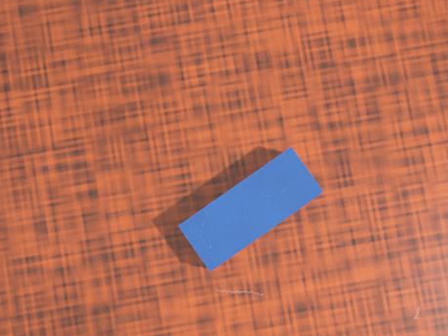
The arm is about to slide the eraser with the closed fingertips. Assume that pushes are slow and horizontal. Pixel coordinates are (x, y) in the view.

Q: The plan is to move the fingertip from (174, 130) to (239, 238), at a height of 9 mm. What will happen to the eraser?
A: It slides, and turns counterclockwise by about 45° (seen from above).
